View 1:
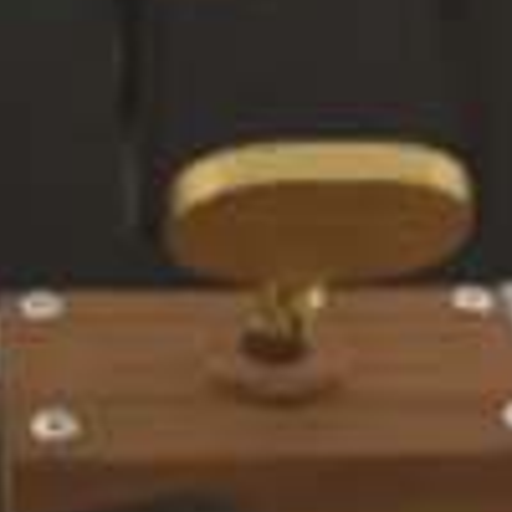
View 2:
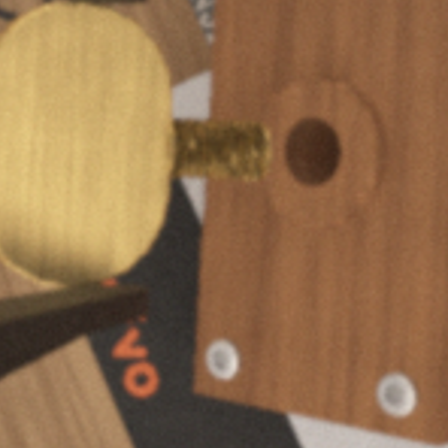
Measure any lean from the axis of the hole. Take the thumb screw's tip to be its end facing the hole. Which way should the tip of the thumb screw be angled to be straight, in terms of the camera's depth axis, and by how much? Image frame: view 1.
Toward the camera, 32°
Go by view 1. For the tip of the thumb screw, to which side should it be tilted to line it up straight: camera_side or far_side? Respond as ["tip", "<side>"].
["tip", "camera_side"]
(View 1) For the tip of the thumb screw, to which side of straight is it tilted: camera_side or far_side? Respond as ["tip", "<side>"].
["tip", "far_side"]
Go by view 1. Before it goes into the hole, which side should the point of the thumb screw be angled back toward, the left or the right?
It should be angled back toward the right.
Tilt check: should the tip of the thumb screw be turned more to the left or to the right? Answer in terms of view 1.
right
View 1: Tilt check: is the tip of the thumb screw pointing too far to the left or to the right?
left
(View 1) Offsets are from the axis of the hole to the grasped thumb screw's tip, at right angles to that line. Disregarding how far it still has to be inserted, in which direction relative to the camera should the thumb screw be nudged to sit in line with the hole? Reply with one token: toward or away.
away
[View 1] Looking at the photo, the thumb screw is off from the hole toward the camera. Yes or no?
Yes
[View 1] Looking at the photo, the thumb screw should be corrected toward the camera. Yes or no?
No
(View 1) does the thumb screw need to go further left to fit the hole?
yes
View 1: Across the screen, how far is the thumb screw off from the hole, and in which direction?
0.9 mm to the right
